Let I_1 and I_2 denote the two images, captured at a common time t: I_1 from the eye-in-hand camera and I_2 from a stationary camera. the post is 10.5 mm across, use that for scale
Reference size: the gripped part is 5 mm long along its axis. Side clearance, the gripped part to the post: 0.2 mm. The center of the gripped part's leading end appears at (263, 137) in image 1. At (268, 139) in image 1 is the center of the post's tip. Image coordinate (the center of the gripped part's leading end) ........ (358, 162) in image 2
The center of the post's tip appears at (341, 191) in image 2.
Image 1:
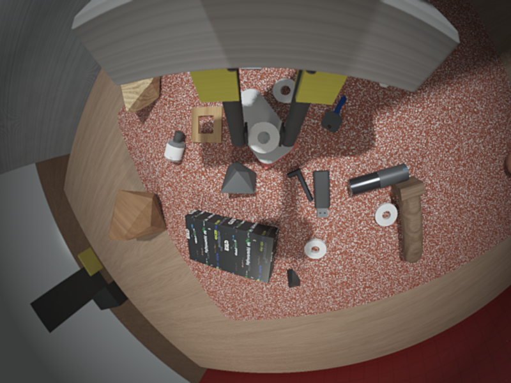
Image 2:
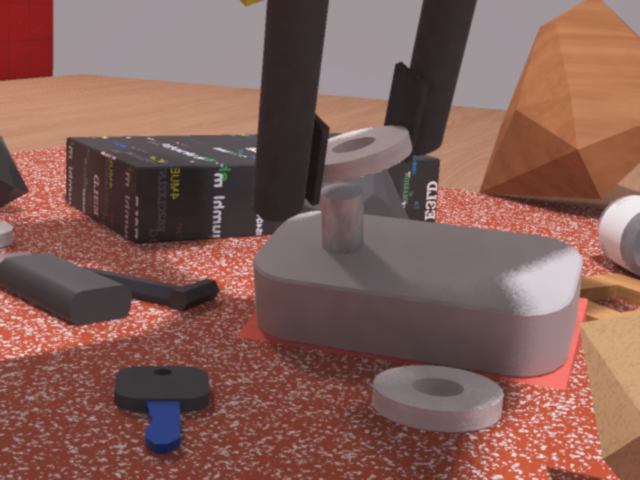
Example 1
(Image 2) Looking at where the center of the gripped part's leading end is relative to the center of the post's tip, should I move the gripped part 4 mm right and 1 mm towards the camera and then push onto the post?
No. That move goes the wrong way. Swing the gripped part's back end 14° right and 7° towards the camera, pivoting on its leading end. Shift the gripped part 4 mm left and 1 mm towards the camera. Then push it straight on.
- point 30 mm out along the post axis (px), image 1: (266, 136)
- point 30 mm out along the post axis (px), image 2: (339, 74)
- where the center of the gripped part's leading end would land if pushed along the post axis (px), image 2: (358, 189)
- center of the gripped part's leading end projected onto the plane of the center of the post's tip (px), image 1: (264, 137)
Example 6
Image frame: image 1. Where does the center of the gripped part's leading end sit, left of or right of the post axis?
left
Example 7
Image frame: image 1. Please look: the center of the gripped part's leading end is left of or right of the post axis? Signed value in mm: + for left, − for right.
4
